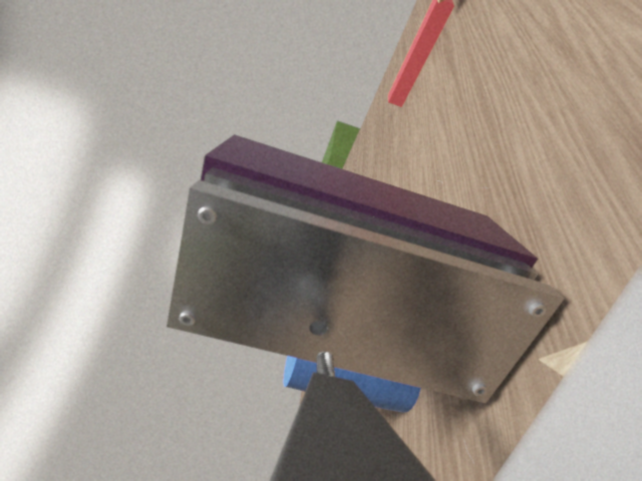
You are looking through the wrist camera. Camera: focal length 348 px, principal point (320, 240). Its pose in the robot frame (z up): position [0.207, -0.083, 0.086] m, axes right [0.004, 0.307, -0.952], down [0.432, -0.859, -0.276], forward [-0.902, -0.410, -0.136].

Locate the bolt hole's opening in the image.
(318, 328)
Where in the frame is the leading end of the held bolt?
(325, 357)
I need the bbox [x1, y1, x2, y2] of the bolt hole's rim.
[309, 321, 327, 335]
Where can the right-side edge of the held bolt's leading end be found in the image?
(333, 357)
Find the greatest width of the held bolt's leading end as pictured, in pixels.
17
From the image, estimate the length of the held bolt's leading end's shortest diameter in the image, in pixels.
13
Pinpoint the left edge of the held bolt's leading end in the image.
(316, 358)
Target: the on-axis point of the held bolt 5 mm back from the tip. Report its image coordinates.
(325, 370)
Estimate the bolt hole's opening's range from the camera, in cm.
10.5 cm
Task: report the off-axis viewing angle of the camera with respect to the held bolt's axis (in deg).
40
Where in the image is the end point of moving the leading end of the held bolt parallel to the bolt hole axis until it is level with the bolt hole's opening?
(324, 343)
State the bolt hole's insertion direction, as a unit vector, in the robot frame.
[-1.00, 0.00, 0.00]
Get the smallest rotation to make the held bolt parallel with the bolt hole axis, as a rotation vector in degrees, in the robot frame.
[0, 1, -4]
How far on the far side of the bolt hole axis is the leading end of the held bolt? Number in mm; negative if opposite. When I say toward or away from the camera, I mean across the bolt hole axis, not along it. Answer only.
5.8
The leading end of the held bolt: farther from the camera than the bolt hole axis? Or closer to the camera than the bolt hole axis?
farther
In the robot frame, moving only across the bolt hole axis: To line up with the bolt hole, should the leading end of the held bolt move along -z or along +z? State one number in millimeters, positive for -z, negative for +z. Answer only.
-3.6
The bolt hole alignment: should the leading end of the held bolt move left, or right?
left
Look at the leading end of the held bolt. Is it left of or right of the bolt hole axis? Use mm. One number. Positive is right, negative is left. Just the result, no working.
1.9
